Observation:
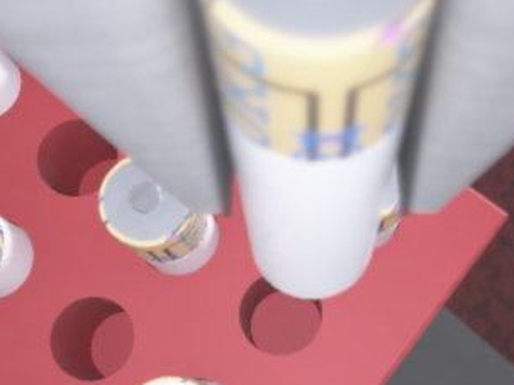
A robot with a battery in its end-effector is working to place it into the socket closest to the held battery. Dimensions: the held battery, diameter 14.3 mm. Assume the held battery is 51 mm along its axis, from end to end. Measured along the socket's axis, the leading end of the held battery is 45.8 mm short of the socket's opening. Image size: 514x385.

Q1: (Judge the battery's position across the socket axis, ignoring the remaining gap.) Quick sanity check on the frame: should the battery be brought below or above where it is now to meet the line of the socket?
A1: Below
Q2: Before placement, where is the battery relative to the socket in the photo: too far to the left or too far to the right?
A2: It's too far to the right.
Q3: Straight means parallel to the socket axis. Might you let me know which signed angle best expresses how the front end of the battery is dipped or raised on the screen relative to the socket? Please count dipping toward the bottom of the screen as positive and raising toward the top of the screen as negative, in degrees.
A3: +8°
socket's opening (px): (280, 313)
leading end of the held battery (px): (312, 241)
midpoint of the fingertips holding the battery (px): (315, 162)
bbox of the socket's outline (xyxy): [238, 272, 322, 355]
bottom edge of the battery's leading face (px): (312, 299)
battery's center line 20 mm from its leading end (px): (313, 170)
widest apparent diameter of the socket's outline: 84 px
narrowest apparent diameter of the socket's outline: 82 px
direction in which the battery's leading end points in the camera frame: [-0.02, 0.31, 0.95]
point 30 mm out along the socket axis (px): (270, 290)
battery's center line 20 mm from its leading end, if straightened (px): (310, 199)
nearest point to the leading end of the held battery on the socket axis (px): (262, 273)
